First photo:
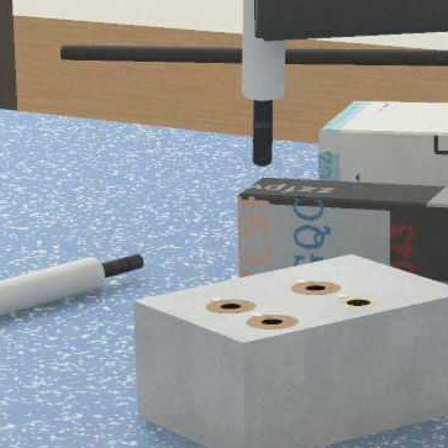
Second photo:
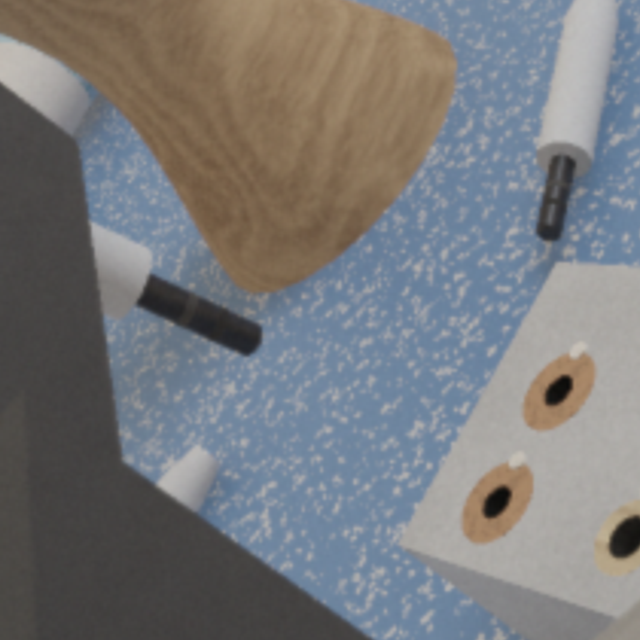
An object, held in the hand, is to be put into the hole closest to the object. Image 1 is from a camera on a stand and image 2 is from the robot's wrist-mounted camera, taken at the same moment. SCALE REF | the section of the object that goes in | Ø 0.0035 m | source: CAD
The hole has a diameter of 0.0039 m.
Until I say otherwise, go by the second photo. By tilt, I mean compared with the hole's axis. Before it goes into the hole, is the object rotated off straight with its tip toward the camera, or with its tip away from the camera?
It's rotated with its tip toward the camera.
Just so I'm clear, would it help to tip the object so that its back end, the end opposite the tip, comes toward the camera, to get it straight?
Yes
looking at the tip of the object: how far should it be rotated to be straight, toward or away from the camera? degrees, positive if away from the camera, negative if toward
+3°
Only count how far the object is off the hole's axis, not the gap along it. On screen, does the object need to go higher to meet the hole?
Yes
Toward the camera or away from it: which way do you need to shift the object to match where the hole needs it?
Toward
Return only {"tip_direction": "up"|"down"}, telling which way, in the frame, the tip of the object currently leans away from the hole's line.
{"tip_direction": "up"}
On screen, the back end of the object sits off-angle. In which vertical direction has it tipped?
Down
